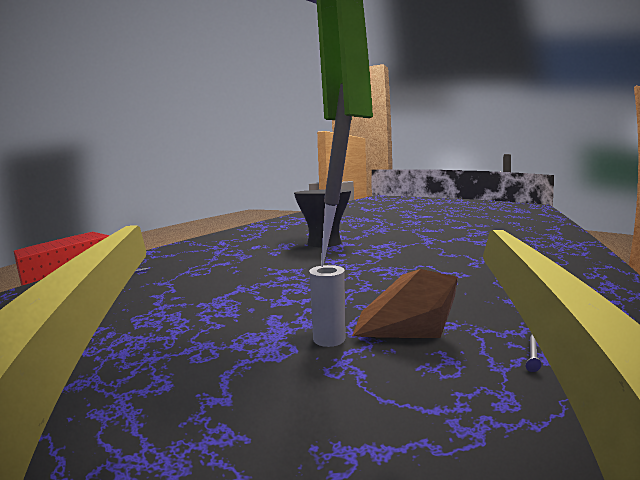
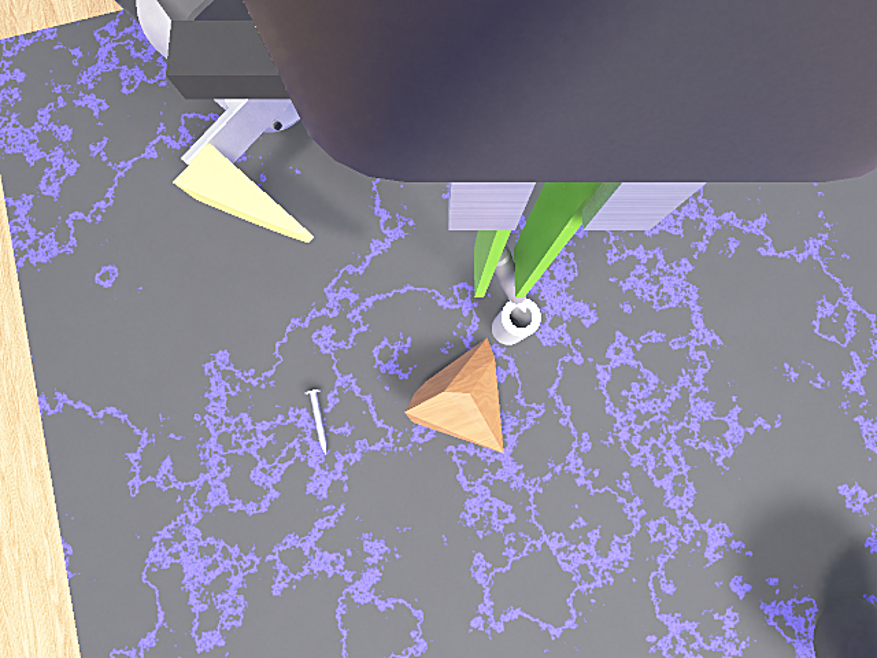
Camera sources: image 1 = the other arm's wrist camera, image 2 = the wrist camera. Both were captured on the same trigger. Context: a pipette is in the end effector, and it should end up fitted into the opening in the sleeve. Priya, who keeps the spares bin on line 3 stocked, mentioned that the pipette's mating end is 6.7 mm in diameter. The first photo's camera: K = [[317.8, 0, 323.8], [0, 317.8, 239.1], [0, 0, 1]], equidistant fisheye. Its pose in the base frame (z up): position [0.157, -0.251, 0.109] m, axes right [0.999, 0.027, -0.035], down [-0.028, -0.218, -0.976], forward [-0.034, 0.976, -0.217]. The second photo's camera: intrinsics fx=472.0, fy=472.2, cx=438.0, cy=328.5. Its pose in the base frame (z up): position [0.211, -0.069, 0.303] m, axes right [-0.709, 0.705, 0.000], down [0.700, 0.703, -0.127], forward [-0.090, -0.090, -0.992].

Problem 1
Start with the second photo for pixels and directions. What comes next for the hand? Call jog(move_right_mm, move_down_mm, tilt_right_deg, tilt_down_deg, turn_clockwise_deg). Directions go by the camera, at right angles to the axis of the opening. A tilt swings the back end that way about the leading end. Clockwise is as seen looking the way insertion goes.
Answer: jog(-1.3, 2.8, 15, 1, 0)
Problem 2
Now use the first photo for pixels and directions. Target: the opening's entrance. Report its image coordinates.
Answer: (326, 270)
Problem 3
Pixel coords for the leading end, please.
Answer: (321, 266)
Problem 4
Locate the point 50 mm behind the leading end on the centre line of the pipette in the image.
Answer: (333, 186)
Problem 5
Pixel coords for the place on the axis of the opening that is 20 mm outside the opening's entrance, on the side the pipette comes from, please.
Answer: (325, 238)
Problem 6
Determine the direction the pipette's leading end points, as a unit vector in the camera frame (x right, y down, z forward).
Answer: [-0.13, 0.91, 0.40]
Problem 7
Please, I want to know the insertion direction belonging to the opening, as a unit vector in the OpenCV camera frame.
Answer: [0.04, 0.98, 0.22]
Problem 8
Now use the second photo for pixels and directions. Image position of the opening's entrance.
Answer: (521, 317)
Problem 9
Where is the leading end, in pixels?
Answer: (524, 311)
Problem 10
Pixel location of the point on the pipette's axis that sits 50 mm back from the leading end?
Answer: (514, 291)
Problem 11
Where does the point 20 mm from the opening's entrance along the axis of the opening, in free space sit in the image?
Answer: (528, 311)
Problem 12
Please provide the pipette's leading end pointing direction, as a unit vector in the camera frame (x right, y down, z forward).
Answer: [0.26, 0.14, 0.96]
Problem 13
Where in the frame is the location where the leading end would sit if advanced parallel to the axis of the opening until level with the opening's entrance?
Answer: (523, 312)
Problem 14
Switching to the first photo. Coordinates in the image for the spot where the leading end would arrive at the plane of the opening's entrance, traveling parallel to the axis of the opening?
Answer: (322, 271)
